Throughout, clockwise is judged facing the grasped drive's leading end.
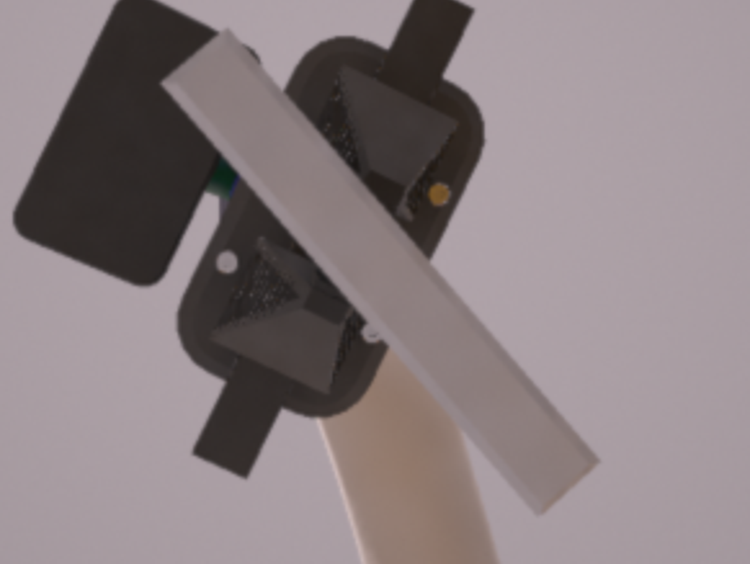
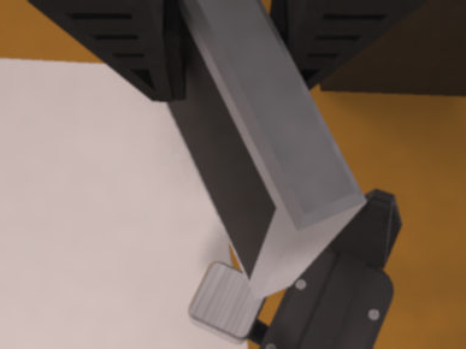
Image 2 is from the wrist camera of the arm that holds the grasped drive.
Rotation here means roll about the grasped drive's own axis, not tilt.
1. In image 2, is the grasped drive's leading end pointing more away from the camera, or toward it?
away
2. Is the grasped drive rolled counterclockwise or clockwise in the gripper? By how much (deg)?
clockwise, 23°
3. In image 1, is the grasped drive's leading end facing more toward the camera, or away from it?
toward
